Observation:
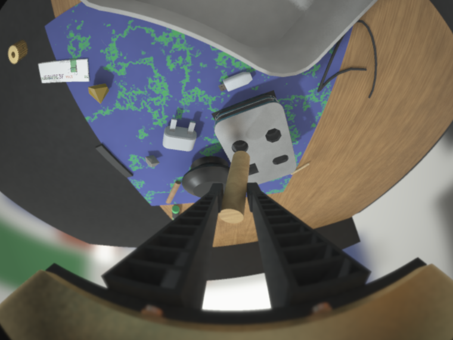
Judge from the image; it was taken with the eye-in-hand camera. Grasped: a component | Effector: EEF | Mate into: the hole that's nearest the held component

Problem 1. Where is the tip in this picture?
(241, 158)

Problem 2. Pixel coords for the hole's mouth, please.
(240, 147)

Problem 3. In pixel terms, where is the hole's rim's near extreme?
(239, 140)

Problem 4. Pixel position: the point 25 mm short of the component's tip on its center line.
(238, 173)

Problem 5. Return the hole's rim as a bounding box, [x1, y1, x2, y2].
[231, 140, 248, 154]

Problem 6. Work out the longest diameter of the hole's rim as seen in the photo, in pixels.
17

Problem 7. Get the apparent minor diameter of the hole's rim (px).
14

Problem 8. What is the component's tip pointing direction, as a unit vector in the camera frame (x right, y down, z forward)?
[0.14, -0.62, 0.77]

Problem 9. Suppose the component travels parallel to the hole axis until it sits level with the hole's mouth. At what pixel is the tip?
(239, 146)

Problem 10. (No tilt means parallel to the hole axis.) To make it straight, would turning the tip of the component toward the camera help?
Yes

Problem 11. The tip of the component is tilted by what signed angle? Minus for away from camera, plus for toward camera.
-4°

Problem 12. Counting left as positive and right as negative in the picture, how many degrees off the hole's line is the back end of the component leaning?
10°

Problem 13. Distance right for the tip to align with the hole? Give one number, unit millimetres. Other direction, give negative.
0.2
